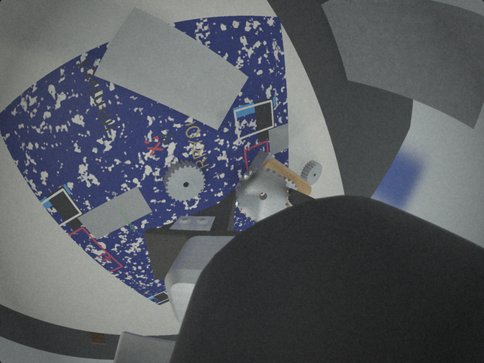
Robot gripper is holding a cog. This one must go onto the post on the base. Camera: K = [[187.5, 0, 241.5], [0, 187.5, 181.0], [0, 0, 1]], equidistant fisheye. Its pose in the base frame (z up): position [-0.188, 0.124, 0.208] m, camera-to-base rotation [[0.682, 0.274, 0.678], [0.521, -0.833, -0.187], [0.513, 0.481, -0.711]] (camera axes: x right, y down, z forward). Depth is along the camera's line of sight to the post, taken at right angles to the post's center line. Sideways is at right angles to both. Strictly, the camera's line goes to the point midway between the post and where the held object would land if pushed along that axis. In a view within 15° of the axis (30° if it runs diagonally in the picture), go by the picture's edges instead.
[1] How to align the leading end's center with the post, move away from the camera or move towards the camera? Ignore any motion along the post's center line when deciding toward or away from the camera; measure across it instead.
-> Away
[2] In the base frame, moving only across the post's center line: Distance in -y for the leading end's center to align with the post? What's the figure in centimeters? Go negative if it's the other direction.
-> -0.01
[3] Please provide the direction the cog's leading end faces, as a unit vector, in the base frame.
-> [0.63, -0.06, -0.78]
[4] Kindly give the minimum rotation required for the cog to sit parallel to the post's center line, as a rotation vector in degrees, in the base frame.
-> [1, -1, 1]
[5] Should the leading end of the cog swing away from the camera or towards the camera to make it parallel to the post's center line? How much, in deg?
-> 0°
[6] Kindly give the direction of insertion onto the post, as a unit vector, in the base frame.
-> [0.64, -0.03, -0.77]
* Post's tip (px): (287, 208)
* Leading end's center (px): (261, 192)
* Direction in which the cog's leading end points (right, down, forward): [0.00, -0.16, 0.99]
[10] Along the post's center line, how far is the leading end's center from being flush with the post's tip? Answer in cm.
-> Can't tell exactly from this far: probably 0.00 to 0.40 cm. A closer look would settle it.
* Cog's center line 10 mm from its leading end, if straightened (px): (262, 194)
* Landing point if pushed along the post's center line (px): (261, 191)
